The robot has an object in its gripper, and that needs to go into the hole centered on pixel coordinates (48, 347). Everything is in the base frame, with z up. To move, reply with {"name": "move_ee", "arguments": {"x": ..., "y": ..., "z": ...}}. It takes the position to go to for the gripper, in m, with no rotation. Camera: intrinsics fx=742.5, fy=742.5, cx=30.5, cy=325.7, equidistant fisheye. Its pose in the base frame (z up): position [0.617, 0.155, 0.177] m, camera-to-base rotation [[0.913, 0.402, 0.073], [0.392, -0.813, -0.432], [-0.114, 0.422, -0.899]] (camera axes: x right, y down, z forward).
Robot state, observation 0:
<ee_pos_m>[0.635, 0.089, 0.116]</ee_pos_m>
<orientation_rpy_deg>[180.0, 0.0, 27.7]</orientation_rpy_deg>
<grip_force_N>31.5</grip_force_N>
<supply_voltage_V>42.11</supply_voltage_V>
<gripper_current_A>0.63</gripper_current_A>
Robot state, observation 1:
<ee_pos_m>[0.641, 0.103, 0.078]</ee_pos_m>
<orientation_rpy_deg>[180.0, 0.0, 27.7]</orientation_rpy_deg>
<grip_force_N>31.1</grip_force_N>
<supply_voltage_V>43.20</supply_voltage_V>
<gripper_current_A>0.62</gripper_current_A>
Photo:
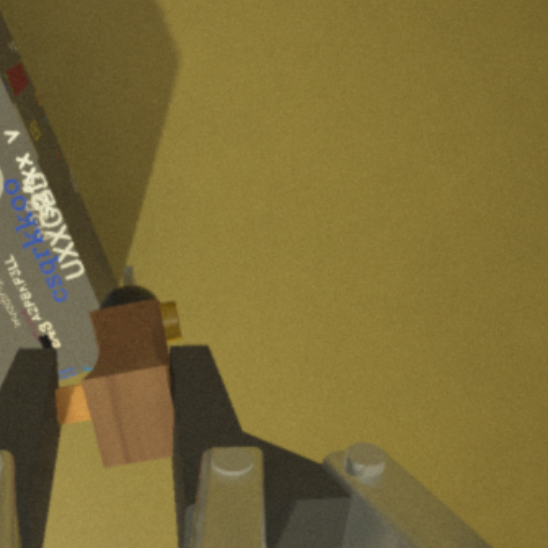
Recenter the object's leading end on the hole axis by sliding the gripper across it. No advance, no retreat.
{"name": "move_ee", "arguments": {"x": 0.632, "y": 0.081, "z": 0.078}}

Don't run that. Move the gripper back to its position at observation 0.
{"name": "move_ee", "arguments": {"x": 0.635, "y": 0.089, "z": 0.116}}

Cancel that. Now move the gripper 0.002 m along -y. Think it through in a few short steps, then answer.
Now at [0.641, 0.103, 0.078]
Move by [0.000, -0.002, 0.000]
x: 0.641 + 0.000 = 0.641
y: 0.103 - 0.002 = 0.101
z: 0.078 + 0.000 = 0.078
Answer: {"name": "move_ee", "arguments": {"x": 0.641, "y": 0.101, "z": 0.078}}
